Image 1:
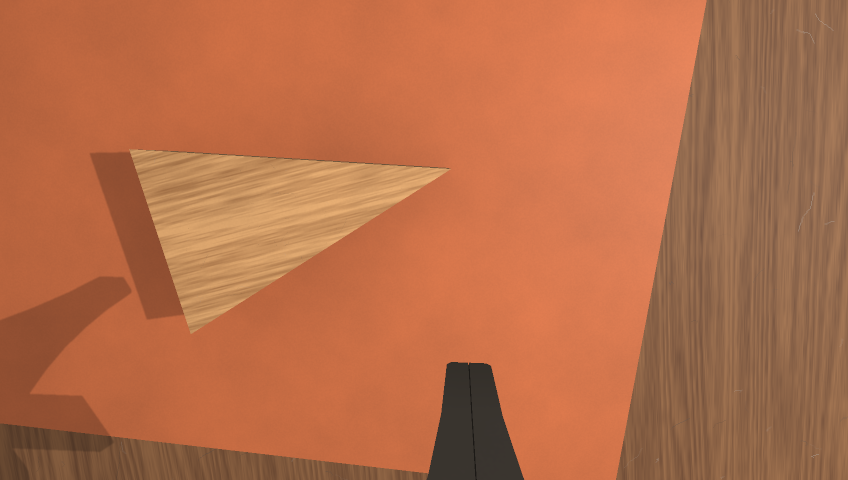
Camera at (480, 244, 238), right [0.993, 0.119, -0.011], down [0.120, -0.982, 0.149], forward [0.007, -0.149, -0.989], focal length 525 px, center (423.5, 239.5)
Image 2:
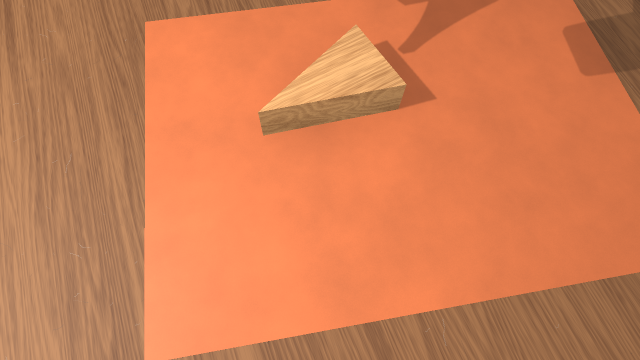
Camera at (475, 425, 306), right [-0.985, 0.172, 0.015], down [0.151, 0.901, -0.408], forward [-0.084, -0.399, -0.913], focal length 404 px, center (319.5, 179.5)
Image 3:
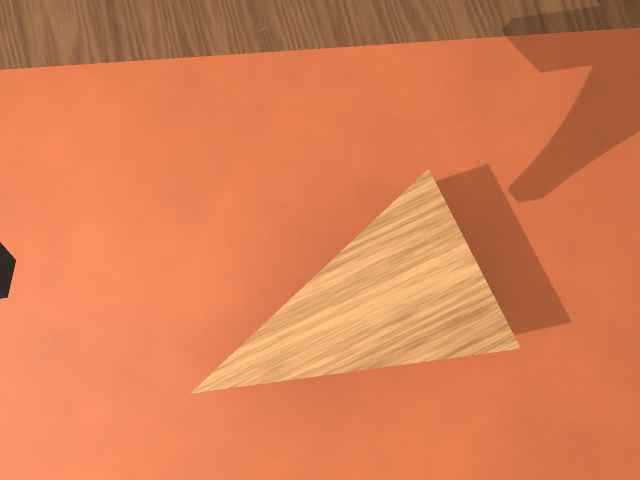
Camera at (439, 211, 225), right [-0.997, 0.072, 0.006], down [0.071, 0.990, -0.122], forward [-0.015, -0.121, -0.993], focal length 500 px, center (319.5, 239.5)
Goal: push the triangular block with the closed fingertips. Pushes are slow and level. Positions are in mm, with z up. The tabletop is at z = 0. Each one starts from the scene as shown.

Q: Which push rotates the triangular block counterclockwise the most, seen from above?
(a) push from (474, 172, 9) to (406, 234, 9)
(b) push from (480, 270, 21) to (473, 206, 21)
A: (a)

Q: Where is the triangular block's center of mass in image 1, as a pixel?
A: (269, 214)

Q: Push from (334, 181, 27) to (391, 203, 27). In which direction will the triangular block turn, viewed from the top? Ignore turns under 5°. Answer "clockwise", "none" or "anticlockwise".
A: none

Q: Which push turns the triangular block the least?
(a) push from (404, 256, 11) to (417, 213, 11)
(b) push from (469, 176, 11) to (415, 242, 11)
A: (a)
